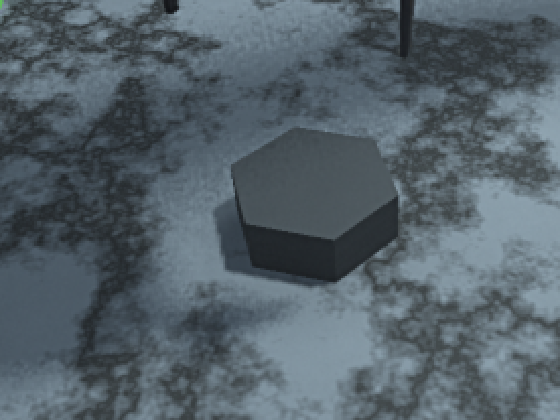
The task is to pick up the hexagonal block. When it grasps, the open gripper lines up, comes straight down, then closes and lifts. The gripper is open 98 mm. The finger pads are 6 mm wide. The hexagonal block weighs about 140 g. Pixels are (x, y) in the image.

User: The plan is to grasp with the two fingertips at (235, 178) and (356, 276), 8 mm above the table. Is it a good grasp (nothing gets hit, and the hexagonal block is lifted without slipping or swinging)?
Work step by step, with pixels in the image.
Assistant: Way in: clear.
The fingers overlap it by 22 mm from their tips.
Width at the pads: 76 mm
Once gripped, the pads press on it head-on.
Weight: about 140 g
Center of mass: (314, 201), 15 mm horizontally from the middle of where it's gripped
The pads can hold that.
Answer: Yes.
